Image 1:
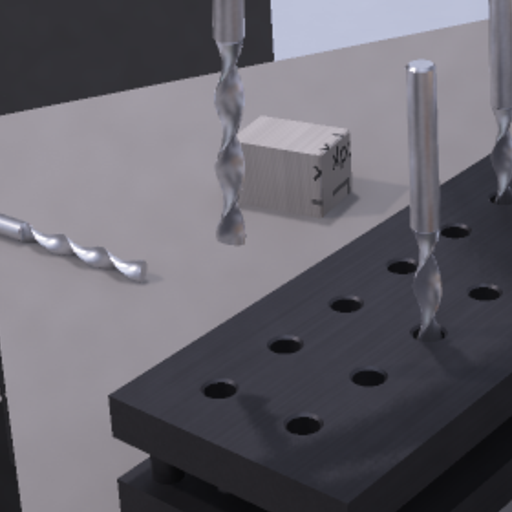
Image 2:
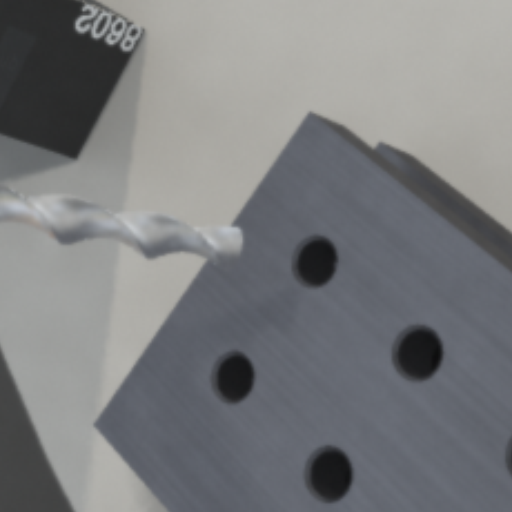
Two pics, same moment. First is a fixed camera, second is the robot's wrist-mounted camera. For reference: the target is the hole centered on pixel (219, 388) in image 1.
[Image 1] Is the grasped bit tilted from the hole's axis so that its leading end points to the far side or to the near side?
Far side
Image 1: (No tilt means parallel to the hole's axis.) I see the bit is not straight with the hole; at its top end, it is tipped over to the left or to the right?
It is tipped to the right.
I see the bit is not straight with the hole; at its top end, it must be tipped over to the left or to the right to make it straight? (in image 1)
It must be tipped to the left.
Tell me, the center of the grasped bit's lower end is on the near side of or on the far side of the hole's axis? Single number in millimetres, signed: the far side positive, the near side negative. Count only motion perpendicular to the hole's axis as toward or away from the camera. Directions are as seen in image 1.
4.6
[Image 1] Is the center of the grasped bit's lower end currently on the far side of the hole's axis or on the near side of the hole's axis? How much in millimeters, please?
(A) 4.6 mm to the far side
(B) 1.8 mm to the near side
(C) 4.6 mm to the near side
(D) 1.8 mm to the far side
A
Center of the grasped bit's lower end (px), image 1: [230, 241]
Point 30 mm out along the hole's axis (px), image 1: [204, 204]
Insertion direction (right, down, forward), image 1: [0.10, 0.93, 0.35]
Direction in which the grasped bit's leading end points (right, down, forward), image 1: [0.05, 0.91, 0.42]
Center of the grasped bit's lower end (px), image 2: [232, 250]
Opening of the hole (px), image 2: [314, 261]
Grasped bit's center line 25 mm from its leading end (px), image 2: [44, 216]
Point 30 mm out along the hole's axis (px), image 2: [138, 205]
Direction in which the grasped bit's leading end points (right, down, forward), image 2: [0.75, 0.18, 0.64]
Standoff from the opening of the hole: 21.6 mm
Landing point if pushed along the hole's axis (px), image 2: [354, 287]
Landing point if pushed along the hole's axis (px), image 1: [240, 370]
